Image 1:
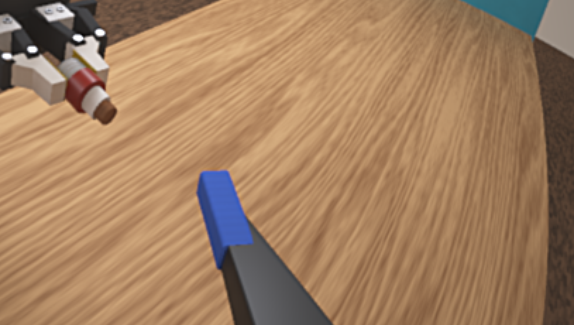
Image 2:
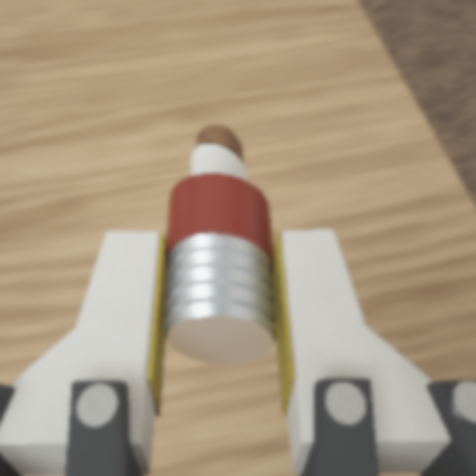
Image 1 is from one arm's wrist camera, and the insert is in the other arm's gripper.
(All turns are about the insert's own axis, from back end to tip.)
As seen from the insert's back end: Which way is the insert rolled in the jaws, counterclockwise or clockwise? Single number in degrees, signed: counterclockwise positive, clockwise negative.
30
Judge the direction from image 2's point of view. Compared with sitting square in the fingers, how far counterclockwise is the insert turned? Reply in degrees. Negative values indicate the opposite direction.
30
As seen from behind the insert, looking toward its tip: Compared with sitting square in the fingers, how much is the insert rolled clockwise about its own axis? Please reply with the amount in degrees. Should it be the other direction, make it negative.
-30
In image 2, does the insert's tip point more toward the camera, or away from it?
Away
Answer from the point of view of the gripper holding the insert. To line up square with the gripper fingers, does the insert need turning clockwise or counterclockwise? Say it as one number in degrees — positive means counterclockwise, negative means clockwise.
-30
